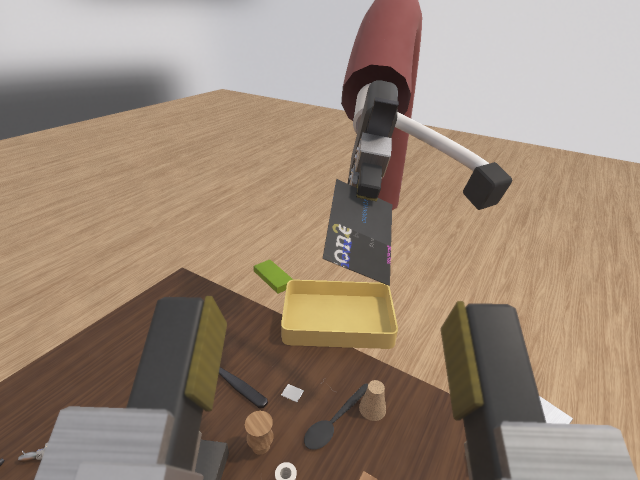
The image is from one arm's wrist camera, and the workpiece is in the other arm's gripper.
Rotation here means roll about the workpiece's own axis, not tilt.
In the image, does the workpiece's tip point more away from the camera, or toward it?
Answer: toward

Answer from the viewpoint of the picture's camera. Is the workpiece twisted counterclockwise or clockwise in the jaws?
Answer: clockwise

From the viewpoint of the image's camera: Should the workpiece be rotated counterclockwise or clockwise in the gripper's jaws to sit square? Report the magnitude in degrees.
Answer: counterclockwise, 17 deg

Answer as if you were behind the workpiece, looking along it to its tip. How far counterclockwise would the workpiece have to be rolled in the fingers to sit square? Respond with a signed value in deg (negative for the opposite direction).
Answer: -17

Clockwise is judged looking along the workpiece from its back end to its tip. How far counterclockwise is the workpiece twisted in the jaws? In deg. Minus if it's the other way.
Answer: 17
